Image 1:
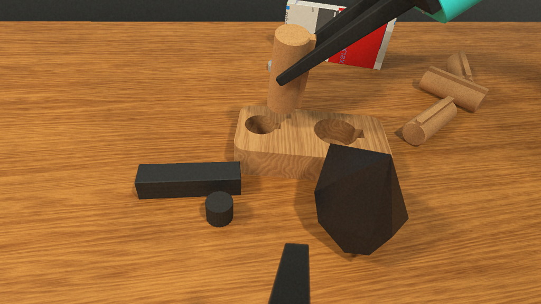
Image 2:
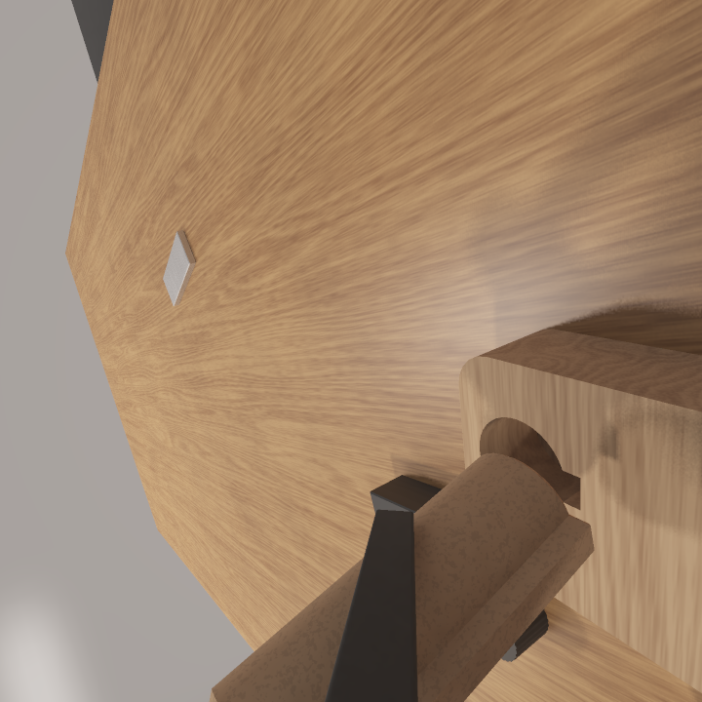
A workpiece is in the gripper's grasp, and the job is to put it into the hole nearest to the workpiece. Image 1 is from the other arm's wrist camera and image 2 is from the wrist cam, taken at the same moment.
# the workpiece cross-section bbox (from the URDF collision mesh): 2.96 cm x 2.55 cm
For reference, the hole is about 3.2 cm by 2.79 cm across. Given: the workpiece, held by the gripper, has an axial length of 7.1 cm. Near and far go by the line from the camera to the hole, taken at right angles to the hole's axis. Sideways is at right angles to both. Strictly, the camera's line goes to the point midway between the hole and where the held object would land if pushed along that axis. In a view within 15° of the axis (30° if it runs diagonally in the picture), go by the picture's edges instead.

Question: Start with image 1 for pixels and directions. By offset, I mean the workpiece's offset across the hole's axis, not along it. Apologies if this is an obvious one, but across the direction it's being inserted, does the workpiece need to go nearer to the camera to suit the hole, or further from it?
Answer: nearer
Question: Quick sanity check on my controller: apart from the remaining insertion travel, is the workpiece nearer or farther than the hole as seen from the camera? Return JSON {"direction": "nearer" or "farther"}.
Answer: {"direction": "farther"}
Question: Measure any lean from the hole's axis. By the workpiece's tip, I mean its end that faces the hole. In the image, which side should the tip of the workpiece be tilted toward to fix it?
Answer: Right
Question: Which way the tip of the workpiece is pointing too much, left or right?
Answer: It points too much to the left.
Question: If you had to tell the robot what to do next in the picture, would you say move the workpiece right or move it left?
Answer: I'd say move it left.
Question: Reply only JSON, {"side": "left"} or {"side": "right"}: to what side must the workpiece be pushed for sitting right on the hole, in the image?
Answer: {"side": "left"}
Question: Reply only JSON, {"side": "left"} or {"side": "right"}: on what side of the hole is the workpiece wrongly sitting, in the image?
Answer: {"side": "right"}
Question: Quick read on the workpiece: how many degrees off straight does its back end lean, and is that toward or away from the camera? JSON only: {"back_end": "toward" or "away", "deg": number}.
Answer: {"back_end": "toward", "deg": 11.7}
